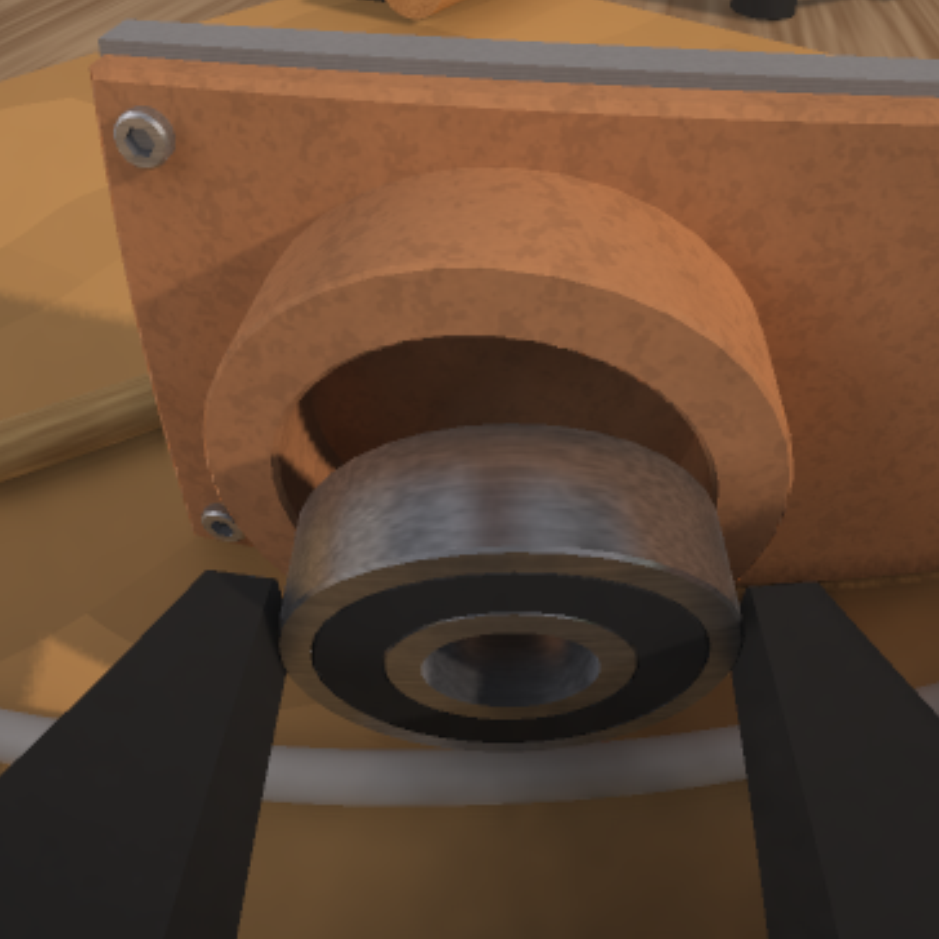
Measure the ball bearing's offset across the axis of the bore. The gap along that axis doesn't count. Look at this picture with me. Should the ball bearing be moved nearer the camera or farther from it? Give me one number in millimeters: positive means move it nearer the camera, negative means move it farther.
+4 mm

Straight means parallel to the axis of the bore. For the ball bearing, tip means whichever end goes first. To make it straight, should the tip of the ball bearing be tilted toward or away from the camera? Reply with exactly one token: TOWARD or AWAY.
AWAY

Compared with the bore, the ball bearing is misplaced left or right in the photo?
Right

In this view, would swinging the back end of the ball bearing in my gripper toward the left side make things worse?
No
